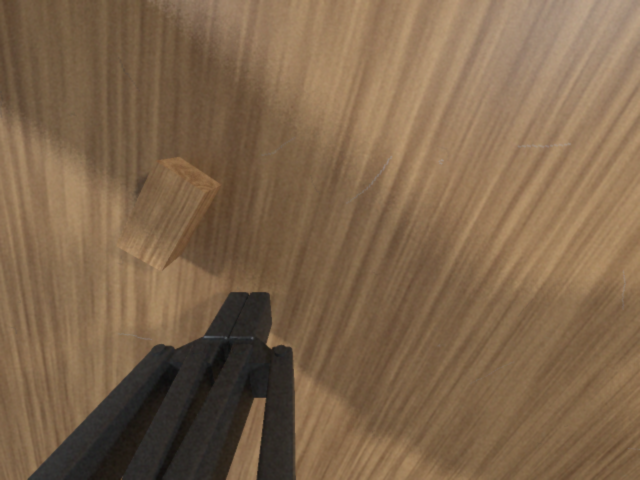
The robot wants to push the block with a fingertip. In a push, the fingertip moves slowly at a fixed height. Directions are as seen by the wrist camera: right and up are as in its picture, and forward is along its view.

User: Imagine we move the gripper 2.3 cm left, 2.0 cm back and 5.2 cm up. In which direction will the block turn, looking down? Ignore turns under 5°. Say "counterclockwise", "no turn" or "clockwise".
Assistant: counterclockwise

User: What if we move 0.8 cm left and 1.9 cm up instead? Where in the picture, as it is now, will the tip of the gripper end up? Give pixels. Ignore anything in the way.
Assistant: (236, 271)
